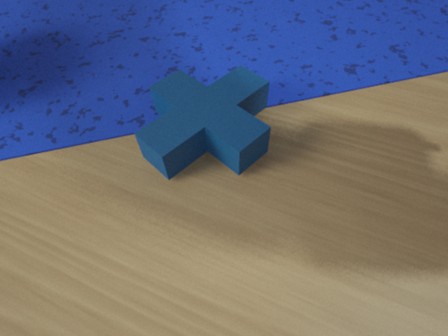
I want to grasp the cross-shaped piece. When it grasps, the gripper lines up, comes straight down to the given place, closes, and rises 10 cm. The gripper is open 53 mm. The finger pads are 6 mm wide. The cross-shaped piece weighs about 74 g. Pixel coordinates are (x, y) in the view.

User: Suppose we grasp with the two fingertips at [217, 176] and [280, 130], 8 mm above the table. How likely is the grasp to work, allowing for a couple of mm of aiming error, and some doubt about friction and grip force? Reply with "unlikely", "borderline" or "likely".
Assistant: likely
